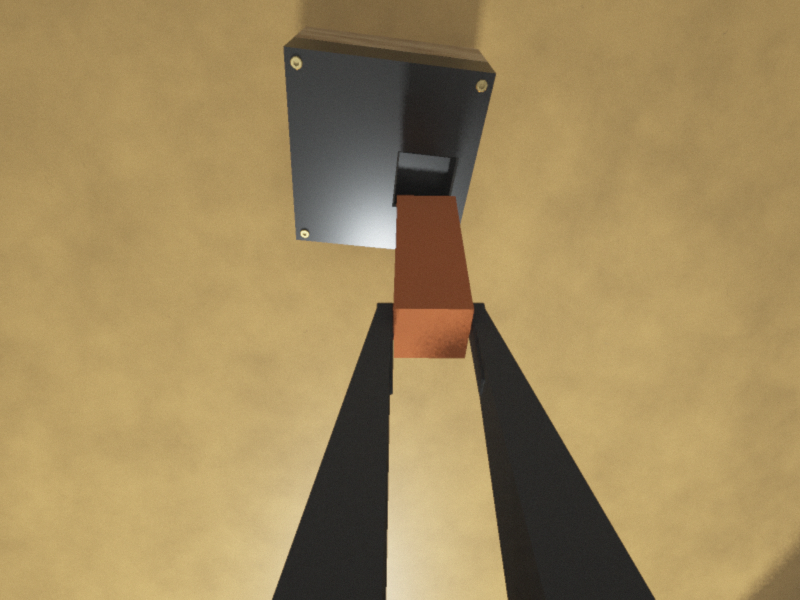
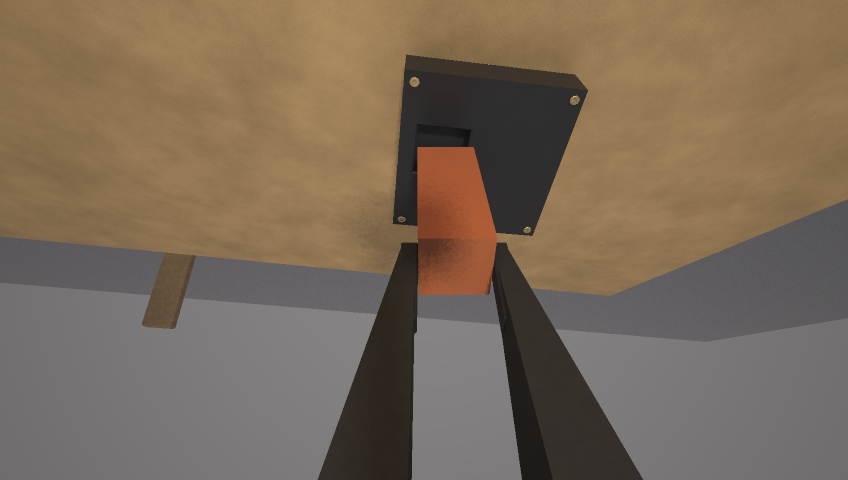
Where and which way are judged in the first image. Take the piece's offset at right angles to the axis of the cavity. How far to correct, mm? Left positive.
-1.3 mm
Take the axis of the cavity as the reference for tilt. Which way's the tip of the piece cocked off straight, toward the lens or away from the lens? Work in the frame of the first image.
Toward
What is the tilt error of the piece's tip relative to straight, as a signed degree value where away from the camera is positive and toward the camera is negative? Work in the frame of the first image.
-3.4°
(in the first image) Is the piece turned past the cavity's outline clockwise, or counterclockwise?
counterclockwise
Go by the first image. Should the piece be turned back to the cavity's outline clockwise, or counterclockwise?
clockwise
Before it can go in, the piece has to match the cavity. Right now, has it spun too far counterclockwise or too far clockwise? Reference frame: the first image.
counterclockwise
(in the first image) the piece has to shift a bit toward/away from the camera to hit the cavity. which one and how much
toward, 5.2 mm
